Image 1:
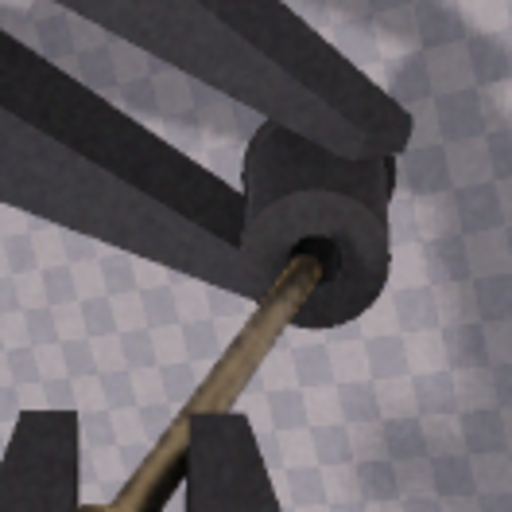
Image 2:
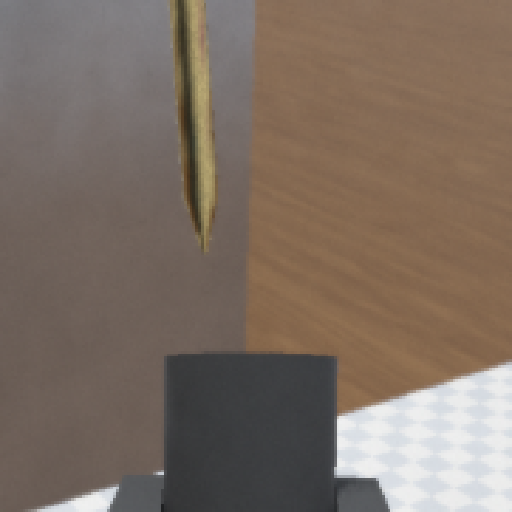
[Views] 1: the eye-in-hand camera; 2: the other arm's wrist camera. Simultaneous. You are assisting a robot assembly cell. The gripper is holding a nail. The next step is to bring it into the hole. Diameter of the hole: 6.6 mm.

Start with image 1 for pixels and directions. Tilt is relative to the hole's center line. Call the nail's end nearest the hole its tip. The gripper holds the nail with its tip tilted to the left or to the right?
The tip is tilted to the right.
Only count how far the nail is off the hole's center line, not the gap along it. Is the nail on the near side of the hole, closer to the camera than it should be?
Yes
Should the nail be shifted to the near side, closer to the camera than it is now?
No
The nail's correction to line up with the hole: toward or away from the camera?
Away
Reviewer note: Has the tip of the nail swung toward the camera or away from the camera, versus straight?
The tip has swung 7° away from the camera.
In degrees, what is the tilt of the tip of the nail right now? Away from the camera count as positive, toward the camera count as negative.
+7°
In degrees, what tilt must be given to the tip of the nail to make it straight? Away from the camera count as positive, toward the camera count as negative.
-7°
